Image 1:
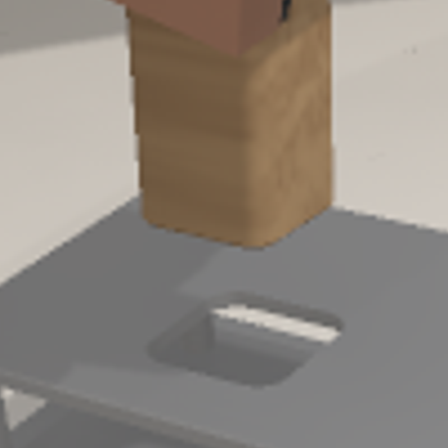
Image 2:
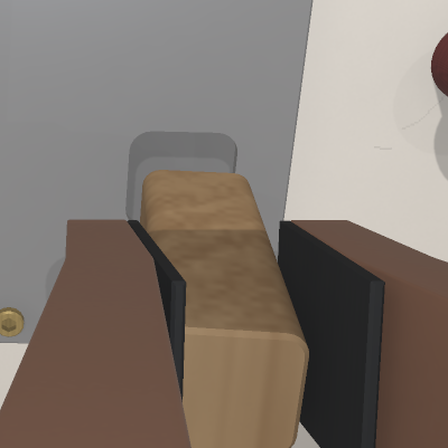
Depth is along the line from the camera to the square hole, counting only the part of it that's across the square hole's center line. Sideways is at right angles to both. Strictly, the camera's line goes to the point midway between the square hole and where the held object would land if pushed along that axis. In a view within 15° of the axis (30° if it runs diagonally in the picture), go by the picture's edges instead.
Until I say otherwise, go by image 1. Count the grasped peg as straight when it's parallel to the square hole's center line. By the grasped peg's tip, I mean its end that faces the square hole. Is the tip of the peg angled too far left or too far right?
Too far left

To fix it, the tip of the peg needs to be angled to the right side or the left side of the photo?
It needs to be angled to the right side.

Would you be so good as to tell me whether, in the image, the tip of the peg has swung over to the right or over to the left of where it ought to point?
It has swung 2° over to the left.

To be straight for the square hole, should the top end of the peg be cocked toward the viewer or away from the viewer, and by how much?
Toward the viewer, 3°

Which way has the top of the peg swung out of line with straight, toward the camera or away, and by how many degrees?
Away from the camera, 3°

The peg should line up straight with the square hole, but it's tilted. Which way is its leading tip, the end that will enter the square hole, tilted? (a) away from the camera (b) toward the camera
b
